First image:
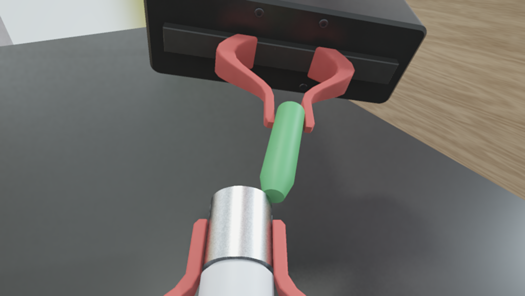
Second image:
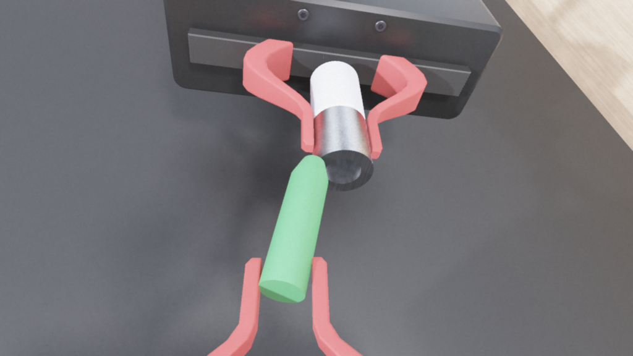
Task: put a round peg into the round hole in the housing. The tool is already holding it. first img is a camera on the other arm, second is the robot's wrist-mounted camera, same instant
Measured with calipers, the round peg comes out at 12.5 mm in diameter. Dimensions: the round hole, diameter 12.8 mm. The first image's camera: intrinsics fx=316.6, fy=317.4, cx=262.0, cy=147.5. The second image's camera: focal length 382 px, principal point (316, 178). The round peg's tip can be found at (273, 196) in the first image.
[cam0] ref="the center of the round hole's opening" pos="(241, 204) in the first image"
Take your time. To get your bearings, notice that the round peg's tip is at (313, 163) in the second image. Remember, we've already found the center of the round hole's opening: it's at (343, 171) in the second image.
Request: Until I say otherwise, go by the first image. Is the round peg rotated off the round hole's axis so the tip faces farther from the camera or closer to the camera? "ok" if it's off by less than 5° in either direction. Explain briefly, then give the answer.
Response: Tip at (273, 196)
30 mm back along its center line: (285, 138)
If it were straight, that would be at (271, 135)
The difference has a component of 1.7 px farther from the camera
At about 1.72 px/mm, that's 1.7 / 1.72 = 1.0 mm
Its tail end leans asin(1.0 / 30) = 2° that way, so its tip points closer to the camera
Answer: ok
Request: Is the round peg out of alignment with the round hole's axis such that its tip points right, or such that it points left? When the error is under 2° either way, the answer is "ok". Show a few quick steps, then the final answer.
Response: Tip at (273, 196)
30 mm back along its center line: (285, 138)
If it were straight, that would be at (271, 135)
The difference has a component of 14.0 px right
At about 2.42 px/mm, that's 14.0 / 2.42 = 5.8 mm
Its tail end leans asin(5.8 / 30) = 11° that way, so its tip points left
Answer: left
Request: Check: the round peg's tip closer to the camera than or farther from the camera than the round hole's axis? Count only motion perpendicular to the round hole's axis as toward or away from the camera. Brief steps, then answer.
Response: The first image: tip at (273, 196), round hole at (241, 204)
The second image: tip at (313, 163), round hole at (343, 171)
Let g be the gap along the axis, d the offset away from the first image's camera, and s the offset to the right in the first image
s ≈ 11.2 mm
In the first image it looks 3.2 mm out along the axis: 0.84 g - 0.54 d + 0.03 s = 3.2
In the second image it looks -3.9 mm out along the axis: 0.74 g + 0.65 d - 0.19 s = -3.9
Solving: g = 1.0 mm, d = -3.8 mm
Answer: closer
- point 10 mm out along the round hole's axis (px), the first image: (242, 181)
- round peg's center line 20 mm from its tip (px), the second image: (301, 209)
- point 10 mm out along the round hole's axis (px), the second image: (345, 193)
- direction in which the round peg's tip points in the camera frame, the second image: [0.17, -0.73, 0.66]
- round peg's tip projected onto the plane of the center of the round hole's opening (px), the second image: (313, 161)
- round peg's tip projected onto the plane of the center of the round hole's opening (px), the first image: (273, 198)
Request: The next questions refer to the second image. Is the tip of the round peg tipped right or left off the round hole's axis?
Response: right
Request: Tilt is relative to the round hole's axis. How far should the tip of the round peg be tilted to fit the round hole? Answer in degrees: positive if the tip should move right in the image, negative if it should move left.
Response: -11°
